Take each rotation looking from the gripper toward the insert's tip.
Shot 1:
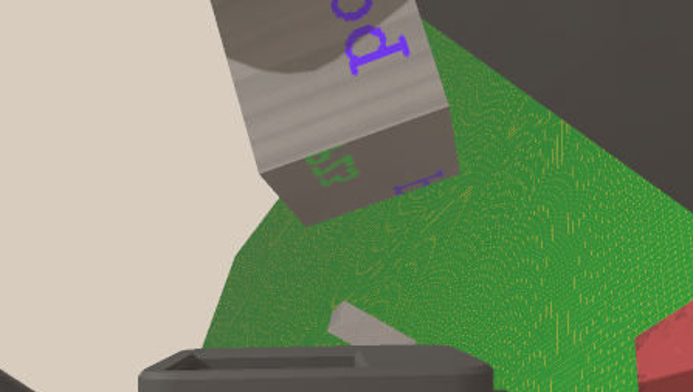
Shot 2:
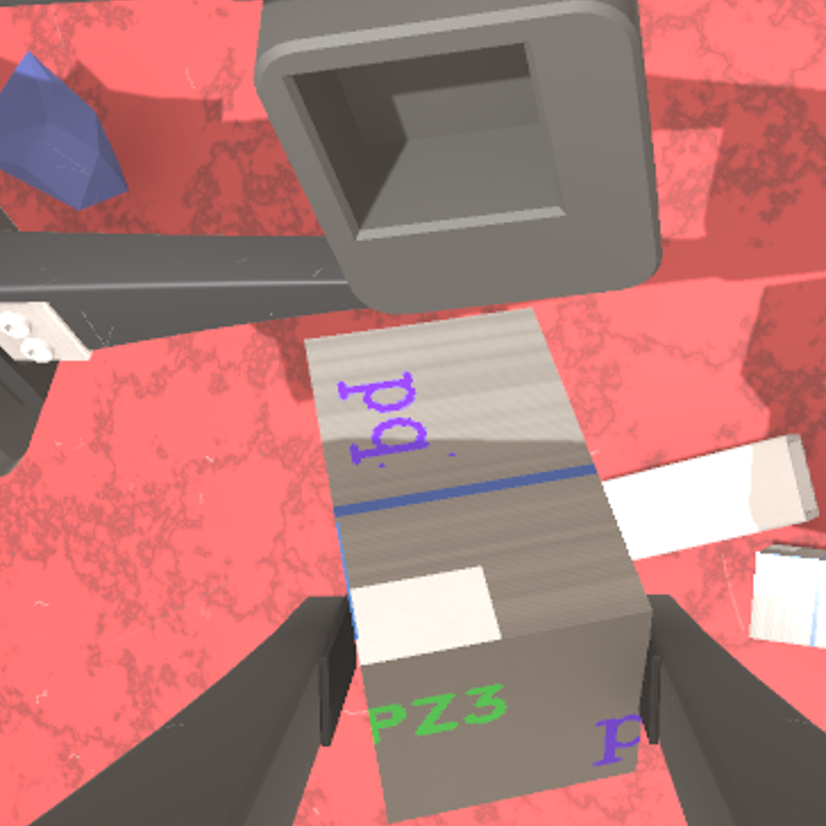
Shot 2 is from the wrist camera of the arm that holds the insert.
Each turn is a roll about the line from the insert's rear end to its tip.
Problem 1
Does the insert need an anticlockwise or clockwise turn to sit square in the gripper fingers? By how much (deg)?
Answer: 2 deg clockwise
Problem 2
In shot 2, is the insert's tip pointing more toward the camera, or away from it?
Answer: away
